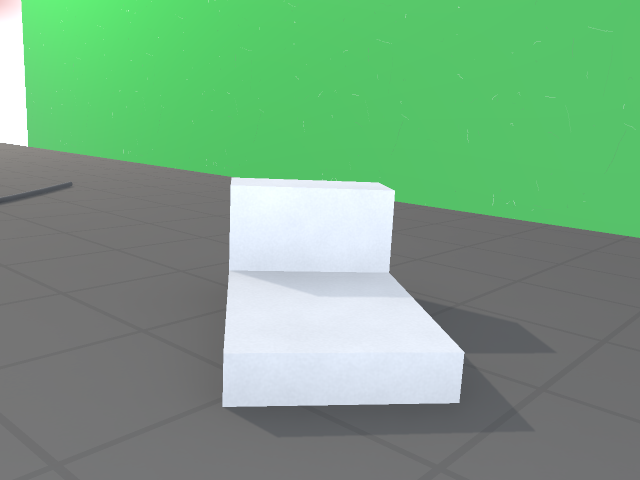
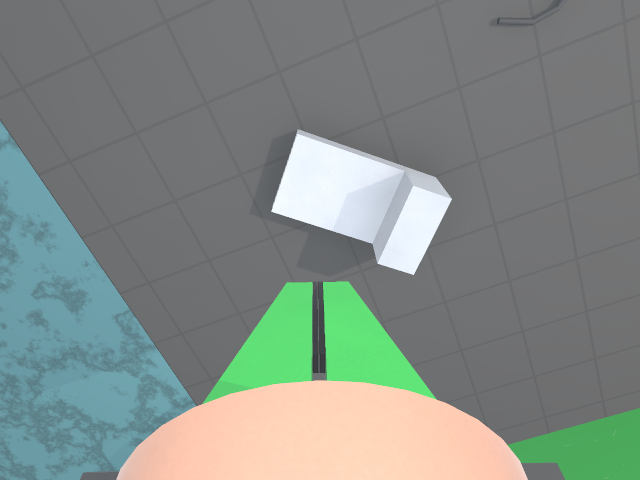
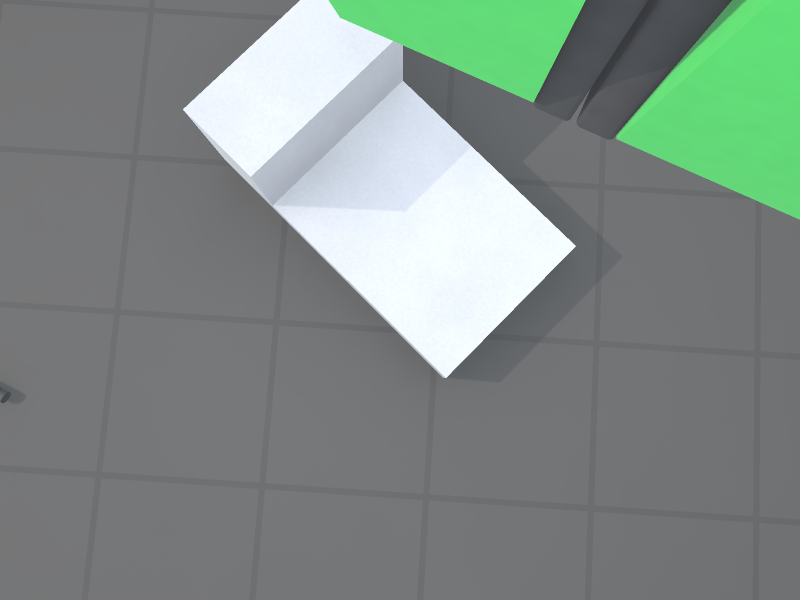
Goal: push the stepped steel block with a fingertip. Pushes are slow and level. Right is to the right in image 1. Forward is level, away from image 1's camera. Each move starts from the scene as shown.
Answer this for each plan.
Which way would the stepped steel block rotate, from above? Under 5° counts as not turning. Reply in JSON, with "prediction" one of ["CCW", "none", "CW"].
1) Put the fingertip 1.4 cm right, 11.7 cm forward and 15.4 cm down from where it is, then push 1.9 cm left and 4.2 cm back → {"prediction": "CCW"}
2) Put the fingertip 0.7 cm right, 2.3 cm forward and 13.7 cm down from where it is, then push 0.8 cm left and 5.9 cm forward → {"prediction": "CW"}
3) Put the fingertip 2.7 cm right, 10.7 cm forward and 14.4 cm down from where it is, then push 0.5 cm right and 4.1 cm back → {"prediction": "CW"}
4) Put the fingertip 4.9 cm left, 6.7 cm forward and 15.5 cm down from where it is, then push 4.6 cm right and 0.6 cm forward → {"prediction": "CW"}
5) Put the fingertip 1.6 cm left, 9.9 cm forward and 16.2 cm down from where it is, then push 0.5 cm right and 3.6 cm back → {"prediction": "CCW"}
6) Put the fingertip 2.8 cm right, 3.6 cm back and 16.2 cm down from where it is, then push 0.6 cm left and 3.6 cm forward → {"prediction": "none"}
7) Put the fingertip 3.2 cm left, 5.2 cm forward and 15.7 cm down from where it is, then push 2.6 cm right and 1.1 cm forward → {"prediction": "CW"}
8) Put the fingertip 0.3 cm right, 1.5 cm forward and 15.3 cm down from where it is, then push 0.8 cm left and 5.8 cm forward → {"prediction": "CW"}
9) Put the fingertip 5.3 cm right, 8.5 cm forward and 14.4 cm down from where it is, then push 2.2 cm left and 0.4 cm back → {"prediction": "CCW"}
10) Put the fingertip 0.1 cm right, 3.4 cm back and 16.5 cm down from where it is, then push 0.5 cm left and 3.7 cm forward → {"prediction": "CW"}
